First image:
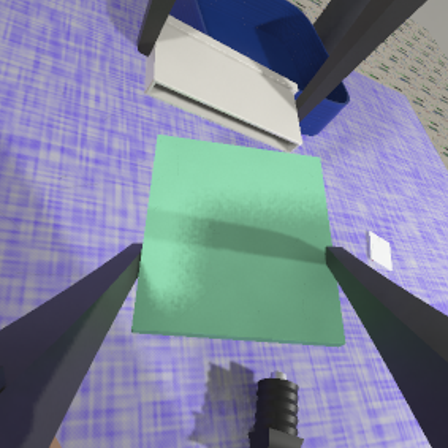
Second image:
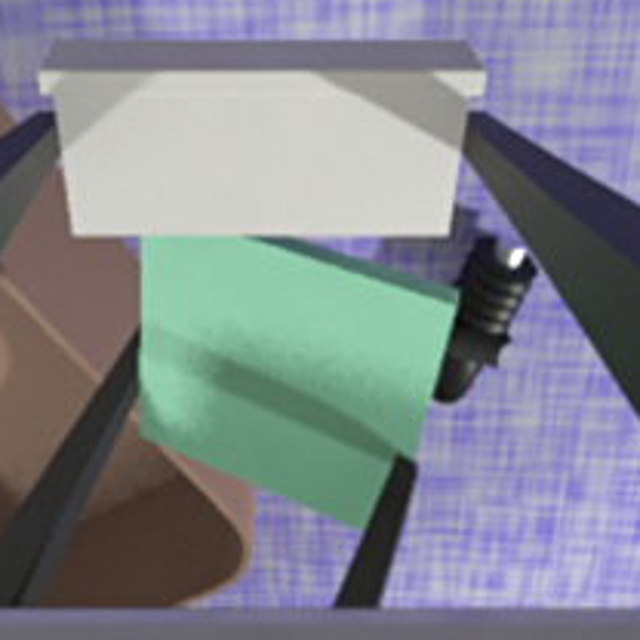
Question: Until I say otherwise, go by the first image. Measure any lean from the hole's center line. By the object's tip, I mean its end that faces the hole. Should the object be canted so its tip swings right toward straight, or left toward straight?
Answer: Left
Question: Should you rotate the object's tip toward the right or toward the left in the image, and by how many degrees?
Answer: Toward the left, 3°
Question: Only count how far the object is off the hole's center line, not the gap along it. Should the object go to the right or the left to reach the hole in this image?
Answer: The left
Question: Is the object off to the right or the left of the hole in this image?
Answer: The right
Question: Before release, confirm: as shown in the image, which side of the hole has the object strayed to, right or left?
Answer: Right
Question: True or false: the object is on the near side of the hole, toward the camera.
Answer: False
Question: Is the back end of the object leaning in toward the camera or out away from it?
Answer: toward
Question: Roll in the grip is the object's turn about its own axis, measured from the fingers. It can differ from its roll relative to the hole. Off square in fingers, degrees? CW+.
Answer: +11°
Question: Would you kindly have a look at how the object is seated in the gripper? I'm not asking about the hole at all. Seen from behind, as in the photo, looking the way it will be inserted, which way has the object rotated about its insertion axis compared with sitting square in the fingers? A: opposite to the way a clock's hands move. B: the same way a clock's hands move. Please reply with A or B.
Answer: B
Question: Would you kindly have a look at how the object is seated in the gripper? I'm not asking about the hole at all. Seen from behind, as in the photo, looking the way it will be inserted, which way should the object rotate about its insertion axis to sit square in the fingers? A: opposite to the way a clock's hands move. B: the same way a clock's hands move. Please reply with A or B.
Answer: A
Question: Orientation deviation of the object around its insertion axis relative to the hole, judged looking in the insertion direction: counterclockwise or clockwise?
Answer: counterclockwise
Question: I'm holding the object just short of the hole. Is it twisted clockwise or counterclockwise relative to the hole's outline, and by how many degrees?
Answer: Counterclockwise, 22 degrees.
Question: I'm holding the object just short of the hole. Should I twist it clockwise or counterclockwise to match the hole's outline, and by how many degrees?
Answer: Clockwise, 22 degrees.
